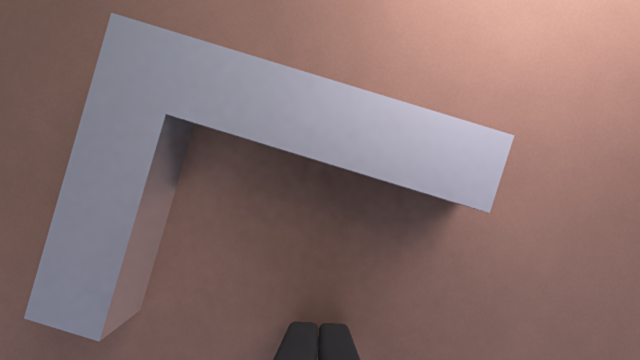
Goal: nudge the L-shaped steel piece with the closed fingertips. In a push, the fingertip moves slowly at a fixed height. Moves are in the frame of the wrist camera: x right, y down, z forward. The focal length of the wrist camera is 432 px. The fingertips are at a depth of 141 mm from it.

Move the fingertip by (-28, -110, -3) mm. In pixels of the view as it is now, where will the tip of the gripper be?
(230, 0)

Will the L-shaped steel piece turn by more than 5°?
Yes.

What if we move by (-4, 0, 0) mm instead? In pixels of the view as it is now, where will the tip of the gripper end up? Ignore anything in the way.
(306, 340)
